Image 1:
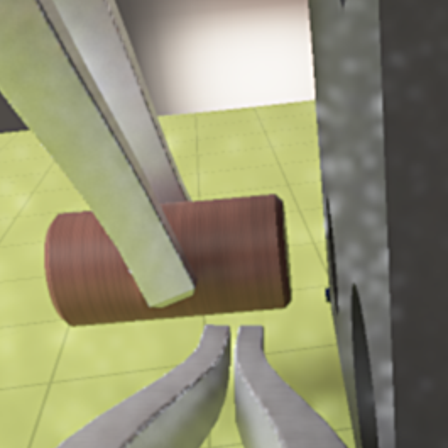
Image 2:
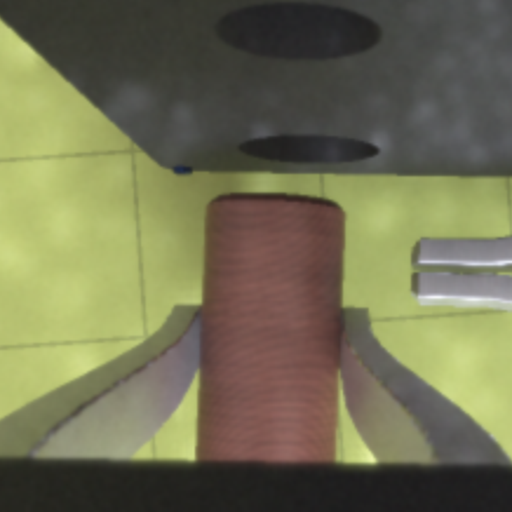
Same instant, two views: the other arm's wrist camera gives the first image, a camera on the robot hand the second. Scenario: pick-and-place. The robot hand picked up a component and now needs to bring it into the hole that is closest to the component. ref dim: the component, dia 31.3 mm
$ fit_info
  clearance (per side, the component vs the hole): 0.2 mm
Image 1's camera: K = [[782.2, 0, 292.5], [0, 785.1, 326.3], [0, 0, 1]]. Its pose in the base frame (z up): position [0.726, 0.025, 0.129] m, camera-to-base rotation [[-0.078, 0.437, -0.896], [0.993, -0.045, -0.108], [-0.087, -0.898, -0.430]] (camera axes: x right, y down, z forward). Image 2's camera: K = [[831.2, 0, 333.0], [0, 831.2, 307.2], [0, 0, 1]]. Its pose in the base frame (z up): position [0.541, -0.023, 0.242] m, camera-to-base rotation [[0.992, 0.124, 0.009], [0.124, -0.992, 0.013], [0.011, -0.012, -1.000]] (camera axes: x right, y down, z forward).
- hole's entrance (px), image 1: (332, 256)
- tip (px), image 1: (287, 250)
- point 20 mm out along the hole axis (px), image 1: (256, 263)
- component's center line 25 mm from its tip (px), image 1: (196, 259)
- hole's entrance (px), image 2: (309, 150)
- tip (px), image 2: (276, 201)
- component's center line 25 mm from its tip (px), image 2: (272, 313)
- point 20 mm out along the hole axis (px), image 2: (307, 239)
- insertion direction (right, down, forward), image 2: [0.02, -1.00, 0.01]
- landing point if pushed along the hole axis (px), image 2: (277, 149)
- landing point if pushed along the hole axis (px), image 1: (330, 246)
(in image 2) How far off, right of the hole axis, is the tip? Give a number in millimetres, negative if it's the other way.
-7.2
